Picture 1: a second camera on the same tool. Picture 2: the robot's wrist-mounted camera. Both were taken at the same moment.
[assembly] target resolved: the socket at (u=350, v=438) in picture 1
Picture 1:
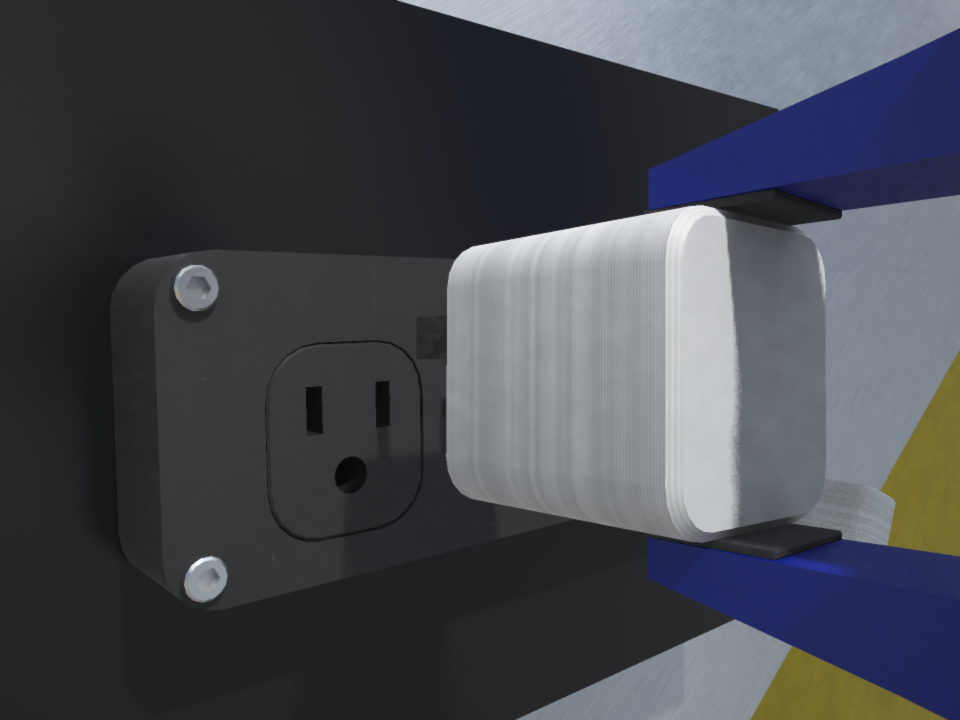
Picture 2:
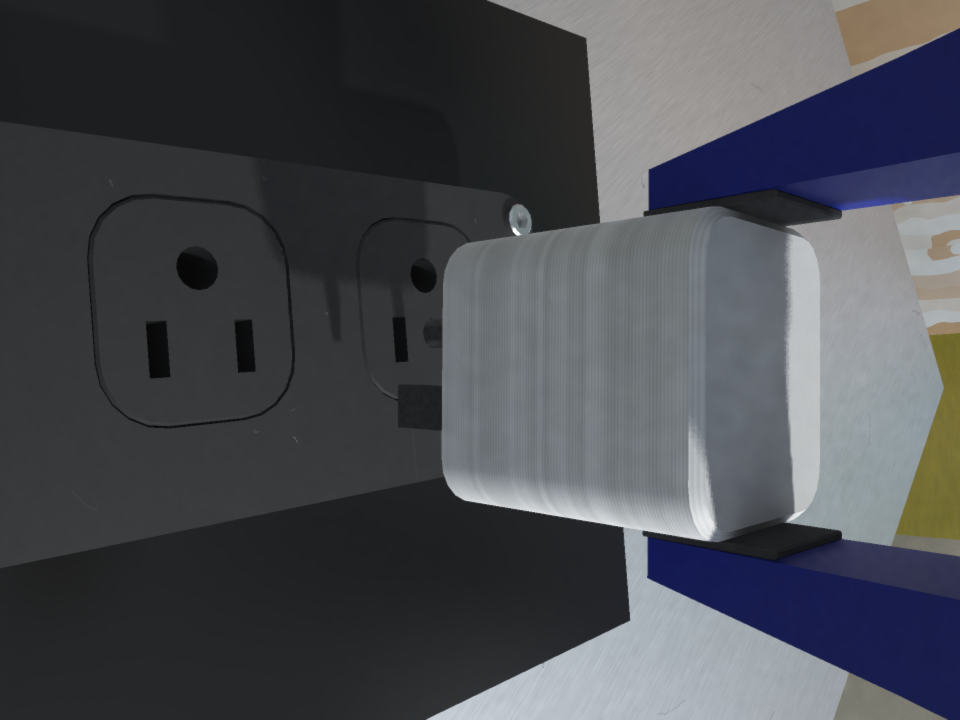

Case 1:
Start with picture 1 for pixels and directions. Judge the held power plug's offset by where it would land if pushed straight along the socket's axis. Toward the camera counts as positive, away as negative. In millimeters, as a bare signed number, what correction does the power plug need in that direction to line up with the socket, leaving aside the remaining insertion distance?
8.5
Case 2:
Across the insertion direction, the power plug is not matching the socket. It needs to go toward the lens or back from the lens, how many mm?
Toward the lens, 8.5 mm.
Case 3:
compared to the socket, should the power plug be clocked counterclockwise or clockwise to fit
counterclockwise
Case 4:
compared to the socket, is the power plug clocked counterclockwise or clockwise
clockwise
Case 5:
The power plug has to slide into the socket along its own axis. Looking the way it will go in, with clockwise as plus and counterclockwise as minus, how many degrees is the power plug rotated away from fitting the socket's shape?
+4°
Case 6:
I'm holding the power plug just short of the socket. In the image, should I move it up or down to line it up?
down
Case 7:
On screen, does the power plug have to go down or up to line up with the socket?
Down
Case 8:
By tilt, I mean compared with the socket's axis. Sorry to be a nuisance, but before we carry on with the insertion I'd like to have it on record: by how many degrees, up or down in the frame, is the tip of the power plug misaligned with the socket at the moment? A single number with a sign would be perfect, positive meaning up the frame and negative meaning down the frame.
-3°
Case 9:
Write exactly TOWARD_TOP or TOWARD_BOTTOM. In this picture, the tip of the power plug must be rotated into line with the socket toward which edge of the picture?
TOWARD_TOP
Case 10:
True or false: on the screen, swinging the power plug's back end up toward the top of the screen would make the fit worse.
True
